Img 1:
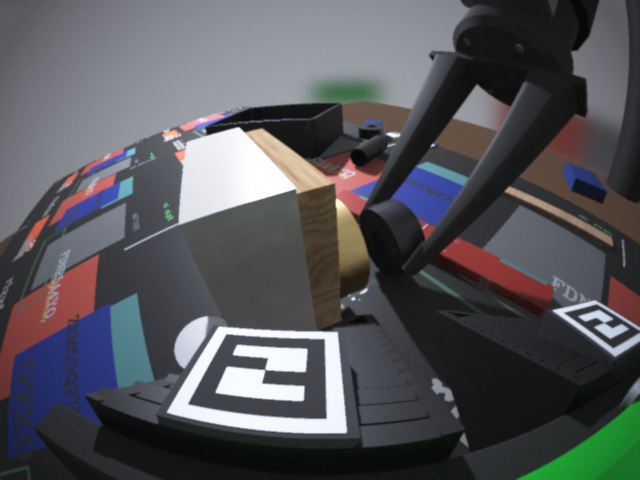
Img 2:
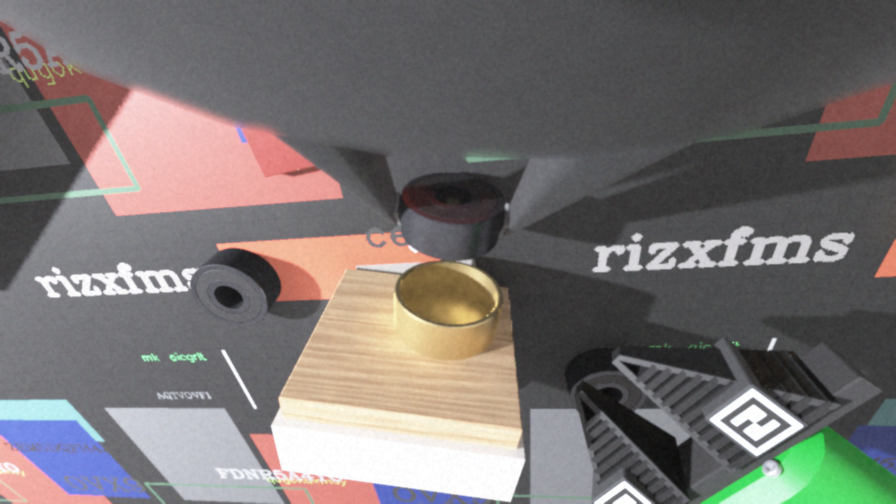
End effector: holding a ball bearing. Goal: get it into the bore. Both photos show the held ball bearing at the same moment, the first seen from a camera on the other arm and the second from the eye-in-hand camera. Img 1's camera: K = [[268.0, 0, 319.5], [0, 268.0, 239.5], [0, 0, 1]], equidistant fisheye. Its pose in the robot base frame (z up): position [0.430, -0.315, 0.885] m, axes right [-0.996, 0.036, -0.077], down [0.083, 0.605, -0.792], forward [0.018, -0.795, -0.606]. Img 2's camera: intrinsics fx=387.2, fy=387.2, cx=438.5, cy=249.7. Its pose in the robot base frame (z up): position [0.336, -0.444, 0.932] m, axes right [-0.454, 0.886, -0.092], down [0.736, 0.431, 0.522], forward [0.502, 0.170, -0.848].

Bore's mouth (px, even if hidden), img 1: (344, 244)
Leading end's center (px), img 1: (378, 244)
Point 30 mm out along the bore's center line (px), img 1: (397, 225)
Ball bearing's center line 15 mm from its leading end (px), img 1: (402, 233)
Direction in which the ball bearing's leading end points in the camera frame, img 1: [-0.89, 0.38, -0.23]
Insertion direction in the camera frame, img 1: [-0.91, 0.31, -0.29]
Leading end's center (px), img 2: (449, 230)
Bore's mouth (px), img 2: (449, 289)
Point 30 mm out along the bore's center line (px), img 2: (457, 222)
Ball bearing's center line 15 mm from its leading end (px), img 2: (453, 196)
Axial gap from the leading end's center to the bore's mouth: 21 mm
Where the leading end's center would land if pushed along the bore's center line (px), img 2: (445, 274)
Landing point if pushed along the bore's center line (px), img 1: (342, 258)

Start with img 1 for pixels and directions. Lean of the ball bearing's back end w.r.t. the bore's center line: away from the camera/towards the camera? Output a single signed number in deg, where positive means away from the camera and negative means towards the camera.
-3

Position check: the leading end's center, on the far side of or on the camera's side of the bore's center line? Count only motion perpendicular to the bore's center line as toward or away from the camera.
Far side

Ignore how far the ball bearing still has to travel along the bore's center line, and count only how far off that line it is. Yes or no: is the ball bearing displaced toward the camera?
No

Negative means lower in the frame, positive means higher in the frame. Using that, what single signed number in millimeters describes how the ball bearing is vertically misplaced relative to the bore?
-6 mm

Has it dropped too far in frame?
Yes

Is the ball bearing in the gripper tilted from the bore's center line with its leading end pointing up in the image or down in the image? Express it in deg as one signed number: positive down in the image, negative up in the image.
4

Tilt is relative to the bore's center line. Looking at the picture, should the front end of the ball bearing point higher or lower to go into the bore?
higher
